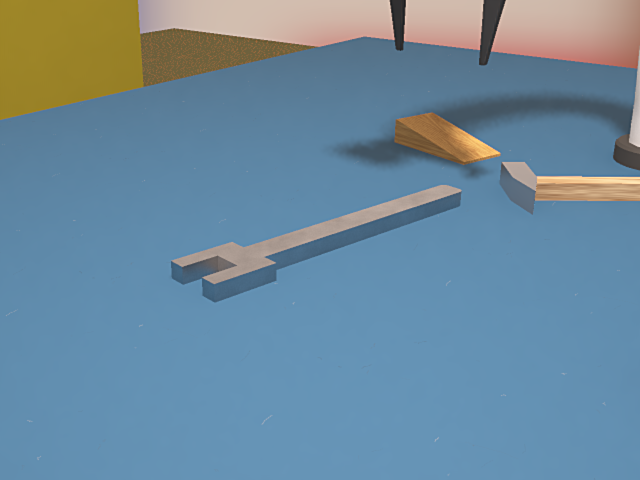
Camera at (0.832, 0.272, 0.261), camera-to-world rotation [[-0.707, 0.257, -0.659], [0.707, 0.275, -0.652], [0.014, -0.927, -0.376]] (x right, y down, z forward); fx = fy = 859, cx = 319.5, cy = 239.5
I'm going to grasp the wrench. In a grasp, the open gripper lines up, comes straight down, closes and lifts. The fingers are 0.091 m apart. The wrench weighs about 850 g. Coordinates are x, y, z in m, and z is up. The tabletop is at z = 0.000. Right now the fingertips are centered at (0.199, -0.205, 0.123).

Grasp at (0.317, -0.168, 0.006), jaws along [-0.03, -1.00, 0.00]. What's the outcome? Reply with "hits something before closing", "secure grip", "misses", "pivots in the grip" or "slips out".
pivots in the grip

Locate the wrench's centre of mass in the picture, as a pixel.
(327, 236)
